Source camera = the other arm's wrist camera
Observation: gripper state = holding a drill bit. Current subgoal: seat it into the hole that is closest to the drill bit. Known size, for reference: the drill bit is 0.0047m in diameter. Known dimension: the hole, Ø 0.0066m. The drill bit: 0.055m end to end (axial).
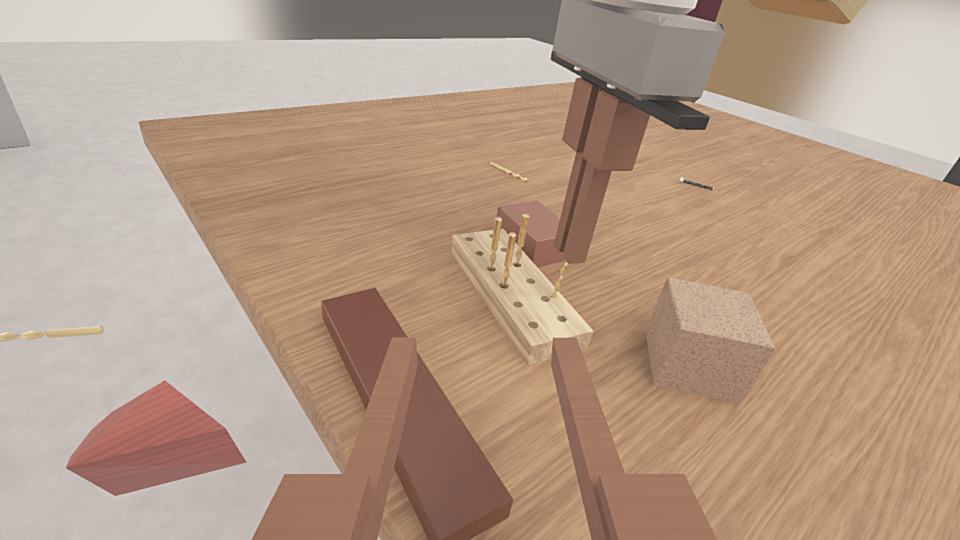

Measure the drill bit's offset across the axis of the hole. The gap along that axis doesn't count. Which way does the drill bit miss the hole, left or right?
right
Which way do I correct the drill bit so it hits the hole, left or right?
left
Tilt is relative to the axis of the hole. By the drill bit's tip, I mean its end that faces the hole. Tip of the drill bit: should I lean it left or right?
Right.
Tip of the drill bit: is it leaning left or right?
Left.
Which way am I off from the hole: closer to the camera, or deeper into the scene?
Deeper into the scene.
